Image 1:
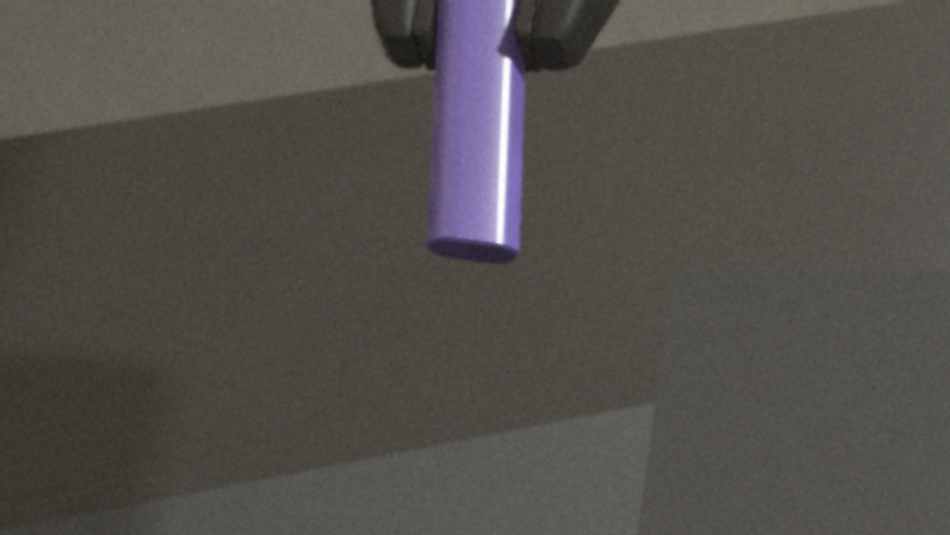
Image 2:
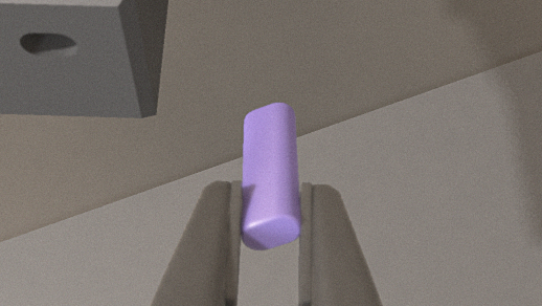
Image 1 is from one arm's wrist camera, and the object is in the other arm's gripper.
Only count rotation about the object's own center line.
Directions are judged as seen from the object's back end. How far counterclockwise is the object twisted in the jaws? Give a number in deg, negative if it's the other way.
24.4
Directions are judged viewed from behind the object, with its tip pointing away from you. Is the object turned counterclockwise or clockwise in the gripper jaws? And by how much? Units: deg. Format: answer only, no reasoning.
24.4 degrees counterclockwise
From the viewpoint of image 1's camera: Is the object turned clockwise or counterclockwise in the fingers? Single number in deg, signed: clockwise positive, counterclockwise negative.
24.4
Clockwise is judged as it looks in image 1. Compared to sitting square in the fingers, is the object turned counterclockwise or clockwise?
clockwise
